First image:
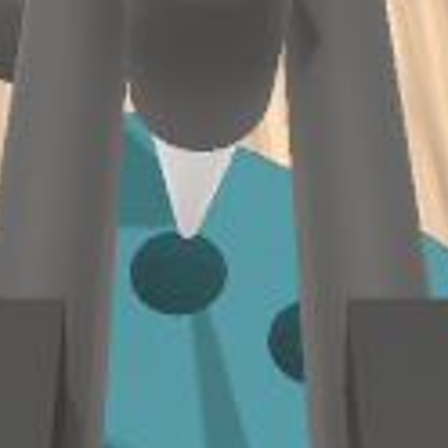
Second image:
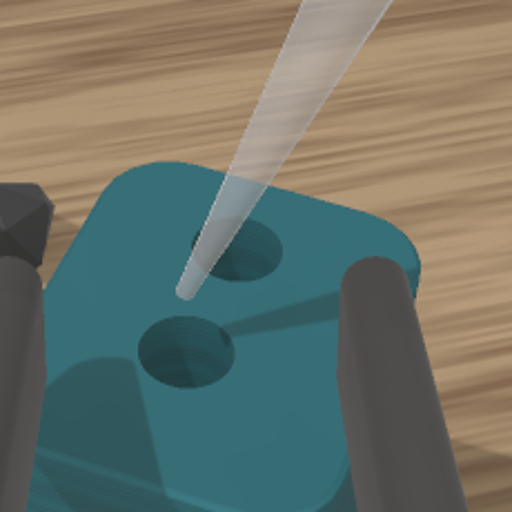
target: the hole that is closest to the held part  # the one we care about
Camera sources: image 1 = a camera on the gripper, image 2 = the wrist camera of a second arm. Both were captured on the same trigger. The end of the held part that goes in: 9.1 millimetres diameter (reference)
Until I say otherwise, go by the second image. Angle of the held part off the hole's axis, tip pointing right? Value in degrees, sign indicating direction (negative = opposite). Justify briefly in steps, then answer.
Tip at (184, 293)
30 mm back along its center line: (313, 58)
If it were straight, that would be at (199, 55)
The difference has a component of 115.3 px right
At about 11.42 px/mm, that's 115.3 / 11.42 = 10.1 mm
Its top leans asin(10.1 / 30) = 20° that way, so its tip points left
So: -20
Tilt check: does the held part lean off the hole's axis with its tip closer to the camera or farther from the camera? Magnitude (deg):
closer, 6 degrees
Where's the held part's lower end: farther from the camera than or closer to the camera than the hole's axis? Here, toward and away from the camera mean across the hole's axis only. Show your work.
The second image: tip at (184, 293), hole at (186, 351)
The first image: tip at (187, 229), hole at (178, 272)
Let g be the gap along the axis, d the offset away from the second image's camera, and s the offset to the right in the second image
s ≈ -0.6 mm
In the second image it looks 5.7 mm out along the axis: 0.66 g + 0.75 d = 5.7
In the first image it looks 1.0 mm across the axis (right is positive): 0.97 d - 0.24 s = 1.0
Solving: g = 7.6 mm, d = 0.9 mm
So: farther
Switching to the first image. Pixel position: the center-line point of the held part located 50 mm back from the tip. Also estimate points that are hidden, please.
(199, 97)
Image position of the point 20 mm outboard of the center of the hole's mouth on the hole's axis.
(176, 162)
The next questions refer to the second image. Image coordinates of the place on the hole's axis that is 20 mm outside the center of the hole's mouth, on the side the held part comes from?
(196, 209)
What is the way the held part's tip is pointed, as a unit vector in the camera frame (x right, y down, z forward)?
[-0.38, 0.69, 0.61]
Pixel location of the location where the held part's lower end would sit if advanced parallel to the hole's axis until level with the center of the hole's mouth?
(180, 344)
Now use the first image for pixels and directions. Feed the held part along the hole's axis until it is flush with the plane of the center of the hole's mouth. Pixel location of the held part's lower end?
(188, 268)
